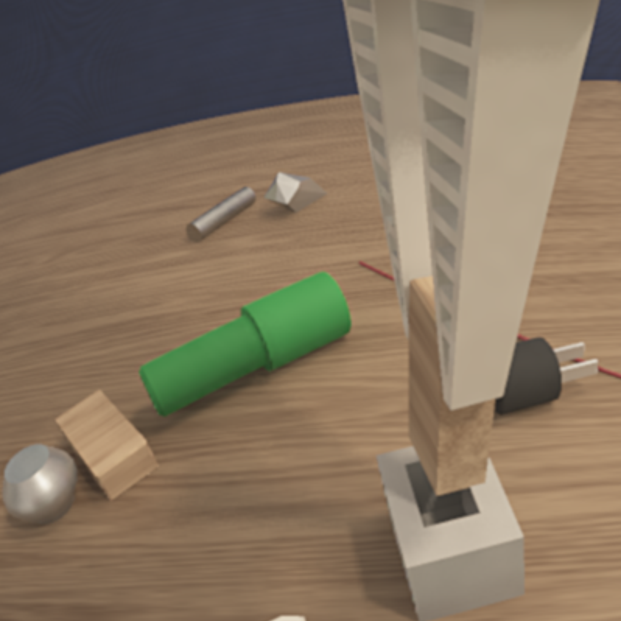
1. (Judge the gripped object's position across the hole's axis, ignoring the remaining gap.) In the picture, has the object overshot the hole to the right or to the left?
It has overshot to the right.
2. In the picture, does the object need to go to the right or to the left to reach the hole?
It needs to go to the left.
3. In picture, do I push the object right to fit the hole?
No
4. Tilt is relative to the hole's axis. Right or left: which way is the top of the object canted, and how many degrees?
Right, 7 degrees
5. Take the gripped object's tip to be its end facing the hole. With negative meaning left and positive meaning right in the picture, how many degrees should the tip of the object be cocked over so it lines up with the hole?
7°
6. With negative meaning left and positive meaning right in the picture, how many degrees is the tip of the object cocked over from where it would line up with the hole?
-7°
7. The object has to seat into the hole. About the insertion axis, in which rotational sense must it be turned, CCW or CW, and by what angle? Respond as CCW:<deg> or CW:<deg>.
CW:6
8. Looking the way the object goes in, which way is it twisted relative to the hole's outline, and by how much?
Counterclockwise, 6°
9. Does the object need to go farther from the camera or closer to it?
Closer to the camera, by 3.4 mm.
